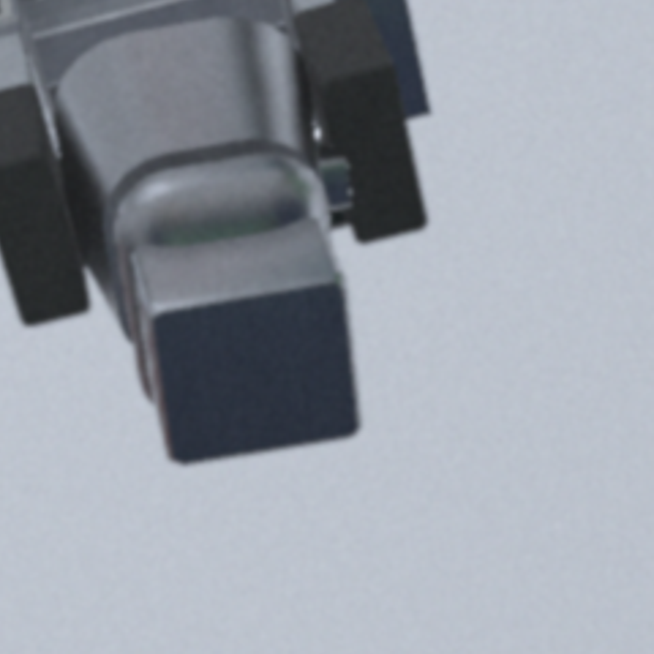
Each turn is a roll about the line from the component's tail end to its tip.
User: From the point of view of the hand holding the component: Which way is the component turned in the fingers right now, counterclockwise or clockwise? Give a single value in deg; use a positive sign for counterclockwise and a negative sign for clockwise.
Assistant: 6.1

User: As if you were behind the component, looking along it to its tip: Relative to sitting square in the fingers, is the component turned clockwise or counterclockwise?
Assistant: counterclockwise

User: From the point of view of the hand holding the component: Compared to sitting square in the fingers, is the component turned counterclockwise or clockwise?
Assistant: counterclockwise

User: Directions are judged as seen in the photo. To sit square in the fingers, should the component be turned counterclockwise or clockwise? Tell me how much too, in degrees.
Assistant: counterclockwise, 6.1°
